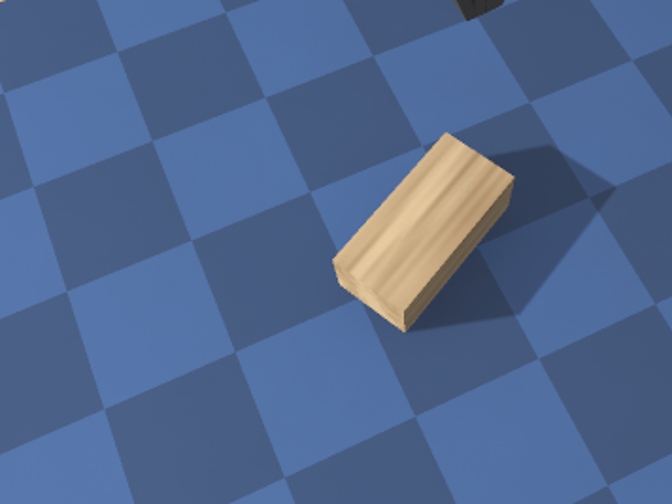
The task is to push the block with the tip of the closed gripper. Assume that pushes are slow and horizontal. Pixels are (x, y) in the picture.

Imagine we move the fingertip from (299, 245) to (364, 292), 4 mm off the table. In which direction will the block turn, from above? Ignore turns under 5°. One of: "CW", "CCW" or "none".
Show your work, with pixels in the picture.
In the picture, it goes mostly right.
The center of mass is at (425, 231). Projected to the push's height, it's at (425, 239).
The push's line passes below the center of mass.
Pushing right, below the center of mass, turns it counterclockwise.
Answer: CCW
